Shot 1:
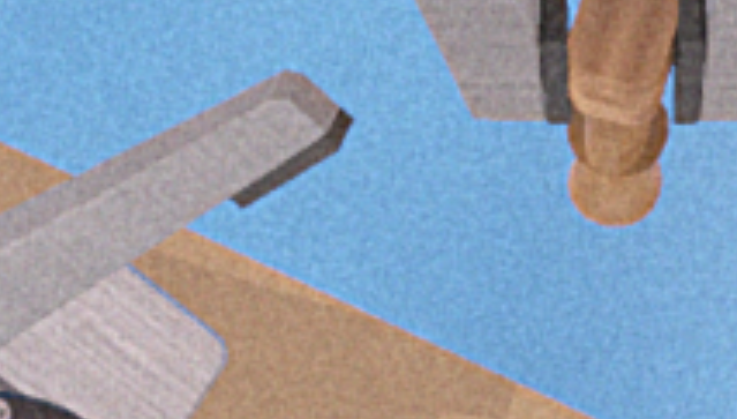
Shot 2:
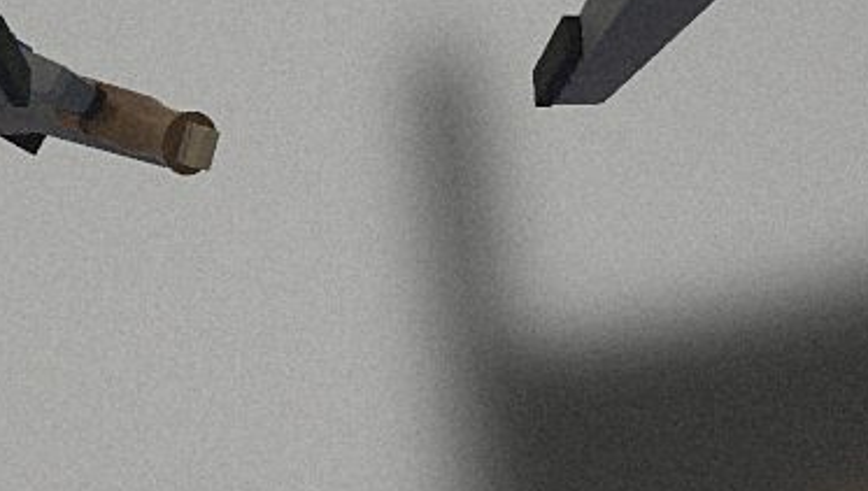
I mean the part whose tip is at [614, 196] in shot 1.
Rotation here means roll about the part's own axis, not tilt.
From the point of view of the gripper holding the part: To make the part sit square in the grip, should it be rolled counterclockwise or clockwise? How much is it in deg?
Counterclockwise, 16°

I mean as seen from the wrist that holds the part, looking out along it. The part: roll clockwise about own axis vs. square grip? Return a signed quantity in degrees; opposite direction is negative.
16

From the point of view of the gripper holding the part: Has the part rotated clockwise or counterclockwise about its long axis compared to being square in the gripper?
Clockwise
